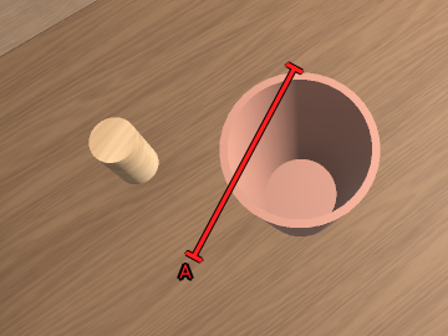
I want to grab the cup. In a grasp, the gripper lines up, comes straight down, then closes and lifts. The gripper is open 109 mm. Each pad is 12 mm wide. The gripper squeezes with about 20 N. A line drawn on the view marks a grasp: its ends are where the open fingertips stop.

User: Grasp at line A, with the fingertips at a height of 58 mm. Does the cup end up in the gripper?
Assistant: No
